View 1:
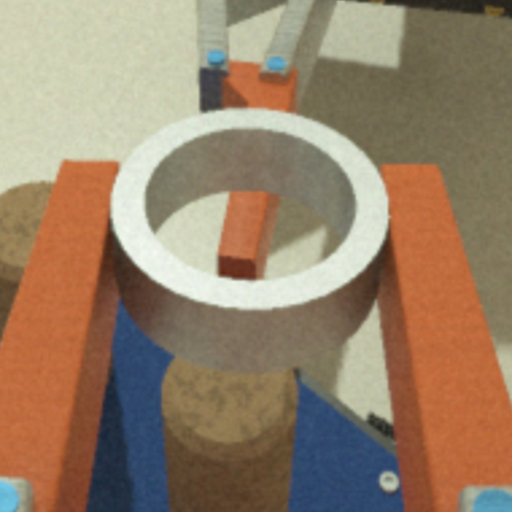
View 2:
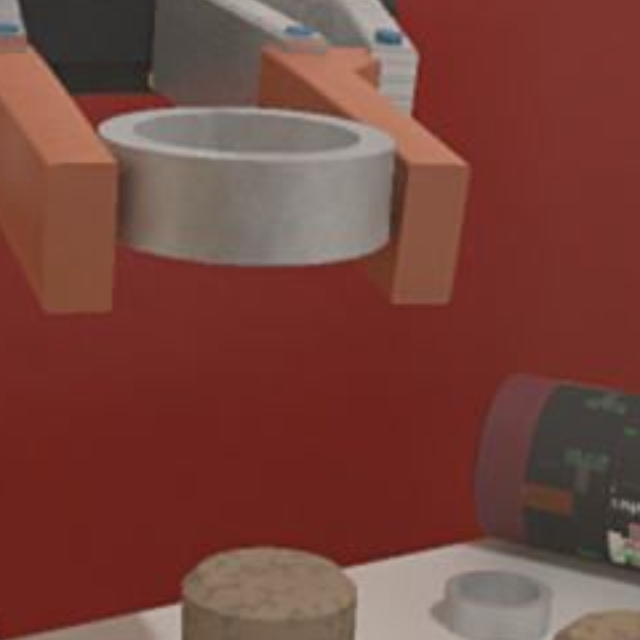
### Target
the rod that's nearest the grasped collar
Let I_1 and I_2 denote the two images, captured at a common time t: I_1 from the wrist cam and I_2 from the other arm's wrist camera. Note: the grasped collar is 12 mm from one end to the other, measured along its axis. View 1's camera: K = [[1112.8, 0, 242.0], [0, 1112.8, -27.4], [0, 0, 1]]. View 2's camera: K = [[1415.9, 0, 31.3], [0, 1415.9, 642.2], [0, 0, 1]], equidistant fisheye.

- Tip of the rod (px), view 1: (229, 387)
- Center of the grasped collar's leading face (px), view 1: (247, 263)
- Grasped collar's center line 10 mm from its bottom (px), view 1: (249, 210)
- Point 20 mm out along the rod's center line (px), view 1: (230, 321)
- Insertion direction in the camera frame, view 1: [-0.01, 0.75, 0.66]
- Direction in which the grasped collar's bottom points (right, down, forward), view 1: [-0.02, 0.84, 0.55]
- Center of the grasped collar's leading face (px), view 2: (243, 226)
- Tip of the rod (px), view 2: (270, 572)
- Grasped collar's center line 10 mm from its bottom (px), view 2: (246, 148)
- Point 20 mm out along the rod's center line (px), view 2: (273, 421)
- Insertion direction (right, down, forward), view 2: [0.03, 0.92, 0.39]
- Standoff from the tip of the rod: 43.8 mm
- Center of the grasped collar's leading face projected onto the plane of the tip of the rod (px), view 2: (240, 559)
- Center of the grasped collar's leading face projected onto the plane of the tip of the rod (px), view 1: (243, 419)
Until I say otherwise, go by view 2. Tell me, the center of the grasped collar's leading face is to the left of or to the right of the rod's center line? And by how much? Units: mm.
Left, 4.0 mm
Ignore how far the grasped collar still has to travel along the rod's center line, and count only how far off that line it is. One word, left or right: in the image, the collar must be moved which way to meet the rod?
right
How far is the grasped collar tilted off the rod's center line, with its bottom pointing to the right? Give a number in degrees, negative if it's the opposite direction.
-2
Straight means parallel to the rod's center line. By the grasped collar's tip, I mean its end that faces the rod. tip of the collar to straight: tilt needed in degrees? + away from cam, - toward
-8°
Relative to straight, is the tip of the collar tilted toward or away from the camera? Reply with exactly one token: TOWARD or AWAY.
AWAY
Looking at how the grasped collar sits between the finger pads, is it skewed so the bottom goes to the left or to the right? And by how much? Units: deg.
Right, 1 deg
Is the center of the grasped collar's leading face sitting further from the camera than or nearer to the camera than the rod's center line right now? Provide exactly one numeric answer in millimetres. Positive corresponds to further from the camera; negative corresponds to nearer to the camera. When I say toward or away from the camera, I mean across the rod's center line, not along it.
4.4
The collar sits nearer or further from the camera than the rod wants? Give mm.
Further, 4.4 mm.
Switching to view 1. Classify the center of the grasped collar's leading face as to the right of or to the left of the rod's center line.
Right
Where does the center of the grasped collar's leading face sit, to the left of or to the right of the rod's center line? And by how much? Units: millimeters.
Right, 2.4 mm
